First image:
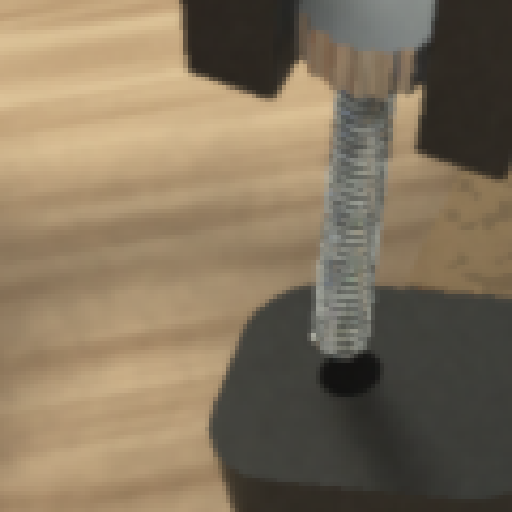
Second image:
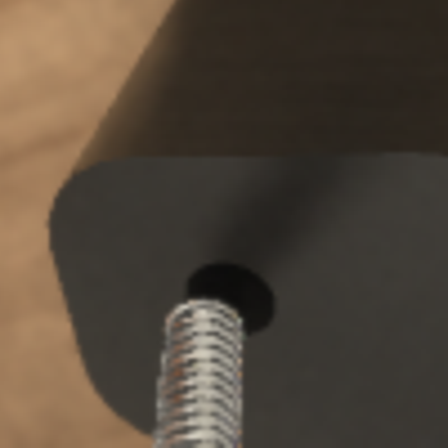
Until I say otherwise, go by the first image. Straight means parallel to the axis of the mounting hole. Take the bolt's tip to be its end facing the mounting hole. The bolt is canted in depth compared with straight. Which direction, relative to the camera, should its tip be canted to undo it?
Toward the camera

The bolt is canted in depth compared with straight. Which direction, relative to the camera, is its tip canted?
Away from the camera

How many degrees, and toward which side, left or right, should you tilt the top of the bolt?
12 degrees, left

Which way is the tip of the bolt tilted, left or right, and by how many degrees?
Left, 12 degrees

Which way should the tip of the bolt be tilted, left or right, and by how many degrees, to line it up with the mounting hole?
Right, 12 degrees

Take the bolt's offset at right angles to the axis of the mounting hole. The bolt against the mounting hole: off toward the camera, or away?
away
